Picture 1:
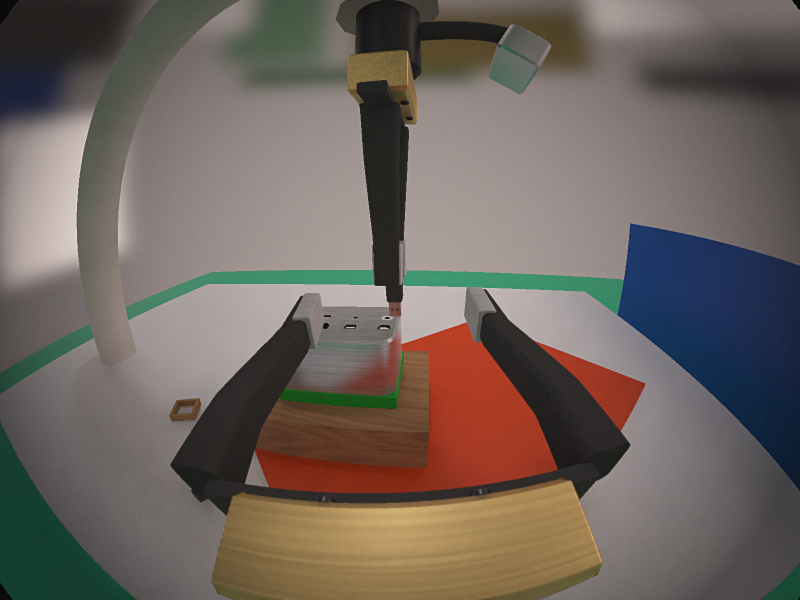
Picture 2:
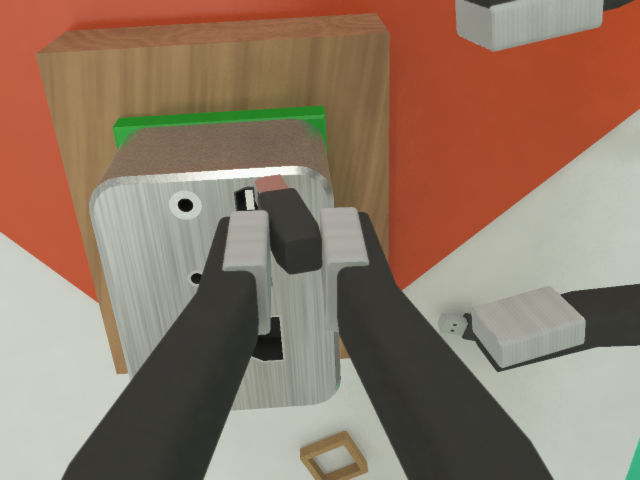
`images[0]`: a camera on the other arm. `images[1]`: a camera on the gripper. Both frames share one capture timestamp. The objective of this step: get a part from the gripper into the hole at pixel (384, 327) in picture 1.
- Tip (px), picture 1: [395, 313]
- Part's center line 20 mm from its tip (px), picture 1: [394, 288]
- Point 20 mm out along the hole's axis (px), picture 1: [383, 301]
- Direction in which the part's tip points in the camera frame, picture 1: [0.03, 0.85, 0.53]
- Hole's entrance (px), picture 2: [249, 201]
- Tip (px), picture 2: [267, 188]
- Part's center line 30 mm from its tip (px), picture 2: [295, 240]
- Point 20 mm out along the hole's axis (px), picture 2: [246, 233]
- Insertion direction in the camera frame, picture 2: [-0.05, -0.49, 0.87]
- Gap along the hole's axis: 13.1 mm
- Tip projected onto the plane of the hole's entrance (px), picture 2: [268, 169]
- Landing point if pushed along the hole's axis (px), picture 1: [396, 330]
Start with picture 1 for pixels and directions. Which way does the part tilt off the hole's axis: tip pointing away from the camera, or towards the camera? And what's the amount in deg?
Away, 13 degrees
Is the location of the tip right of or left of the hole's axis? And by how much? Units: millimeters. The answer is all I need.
Right, 8.7 mm
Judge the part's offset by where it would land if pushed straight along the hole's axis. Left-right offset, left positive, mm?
-8.7 mm
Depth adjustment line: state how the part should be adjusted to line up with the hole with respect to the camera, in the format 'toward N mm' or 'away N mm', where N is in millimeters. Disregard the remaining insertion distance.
away 7.4 mm
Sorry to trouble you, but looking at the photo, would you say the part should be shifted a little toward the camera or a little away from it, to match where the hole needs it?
away
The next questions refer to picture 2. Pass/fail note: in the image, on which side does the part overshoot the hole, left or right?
Right
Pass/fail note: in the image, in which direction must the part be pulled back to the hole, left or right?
Left
